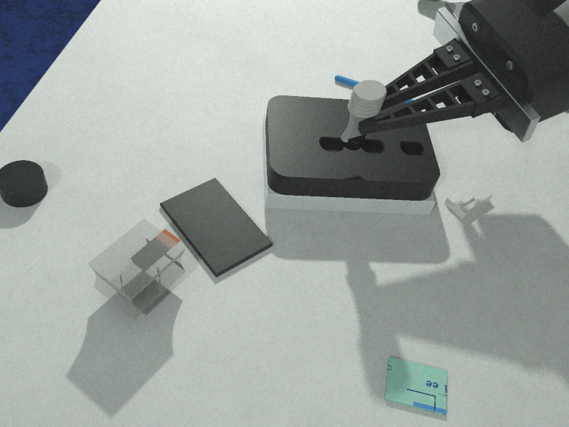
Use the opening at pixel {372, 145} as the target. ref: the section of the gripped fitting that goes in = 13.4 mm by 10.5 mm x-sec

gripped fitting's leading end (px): [352, 142]
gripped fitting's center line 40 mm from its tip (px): [368, 96]
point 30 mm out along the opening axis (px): [384, 109]
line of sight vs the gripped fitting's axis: 41 degrees
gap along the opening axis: 15 mm
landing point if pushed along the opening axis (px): [347, 158]
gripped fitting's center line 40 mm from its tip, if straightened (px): [367, 90]

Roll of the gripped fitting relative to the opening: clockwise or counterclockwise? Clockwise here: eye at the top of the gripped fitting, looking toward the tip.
counterclockwise

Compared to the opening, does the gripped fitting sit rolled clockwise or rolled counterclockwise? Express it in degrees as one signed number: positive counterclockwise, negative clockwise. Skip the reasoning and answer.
22

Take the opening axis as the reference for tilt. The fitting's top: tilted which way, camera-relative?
Toward the camera.

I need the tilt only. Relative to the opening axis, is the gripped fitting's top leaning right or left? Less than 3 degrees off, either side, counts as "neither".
neither

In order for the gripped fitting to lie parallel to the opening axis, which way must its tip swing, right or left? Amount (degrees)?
right, 2 degrees

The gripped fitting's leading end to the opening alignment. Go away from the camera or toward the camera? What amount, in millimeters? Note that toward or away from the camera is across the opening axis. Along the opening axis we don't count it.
away, 19 mm

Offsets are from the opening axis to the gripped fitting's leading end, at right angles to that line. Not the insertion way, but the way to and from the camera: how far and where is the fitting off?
19 mm too close to the camera
